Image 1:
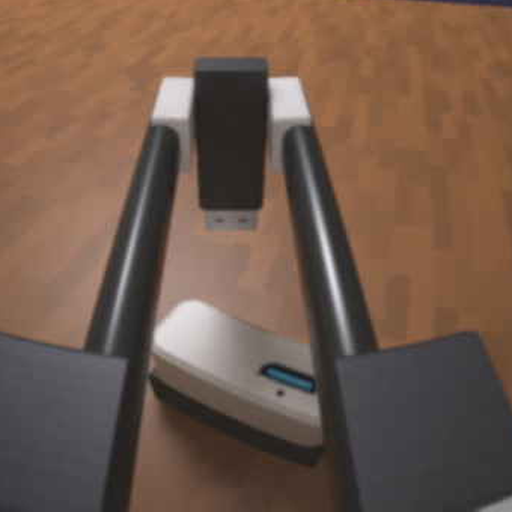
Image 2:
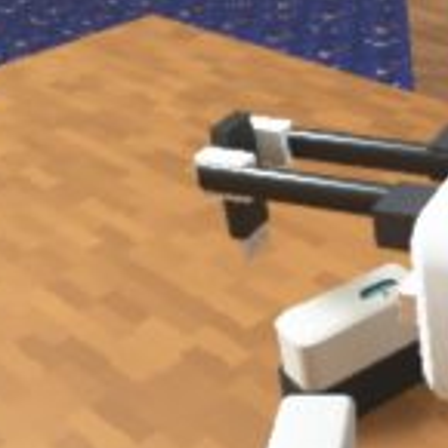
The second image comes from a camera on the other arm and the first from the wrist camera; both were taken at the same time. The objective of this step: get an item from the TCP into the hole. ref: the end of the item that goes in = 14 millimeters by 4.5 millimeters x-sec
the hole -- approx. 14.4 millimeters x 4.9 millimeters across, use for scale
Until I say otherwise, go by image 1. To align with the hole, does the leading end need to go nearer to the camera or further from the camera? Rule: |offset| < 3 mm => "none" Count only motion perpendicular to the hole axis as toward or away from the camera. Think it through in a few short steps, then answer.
Image 1: leading end at [231, 225], hole at [290, 377]
Image 2: leading end at [254, 249], hole at [377, 288]
Let g be the gap along the axis, d the offset away from image 1's camera, and s the offset to the right in image 1
s ≈ -17.7 mm
In image 1 it looks 38.6 mm out along the axis: 0.42 g + 0.89 d + 0.16 s = 38.6
In image 2 it looks 19.0 mm out along the axis: 0.82 g + 0.33 d + 0.47 s = 19.0
Solving: g = 18.0 mm, d = 38.1 mm
Answer: nearer
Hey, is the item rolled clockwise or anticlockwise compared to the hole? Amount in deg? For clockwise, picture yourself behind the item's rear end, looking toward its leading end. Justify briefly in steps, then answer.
Across its leading end, its midline runs from [205, 225] to [257, 225]
Matched to the hole, that would run from [209, 216] to [254, 234]
So it's rolled about 30° anticlockwise
Answer: 30° anticlockwise
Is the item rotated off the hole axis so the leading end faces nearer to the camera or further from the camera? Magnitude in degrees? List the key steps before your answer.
If it were straight, the item would be seen about 44° from end-on
It's seen about 44° from end-on
Its rear end leans 44 - 44 = 0°
Answer: 0°
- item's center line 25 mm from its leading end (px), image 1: [231, 155]
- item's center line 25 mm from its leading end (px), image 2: [242, 188]
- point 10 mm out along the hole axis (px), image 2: [374, 264]
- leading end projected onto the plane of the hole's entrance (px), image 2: [262, 291]
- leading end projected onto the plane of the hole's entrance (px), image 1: [231, 264]
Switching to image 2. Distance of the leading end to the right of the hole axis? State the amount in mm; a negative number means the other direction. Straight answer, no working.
-40.4
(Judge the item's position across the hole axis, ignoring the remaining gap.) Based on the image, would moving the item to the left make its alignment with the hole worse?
Yes
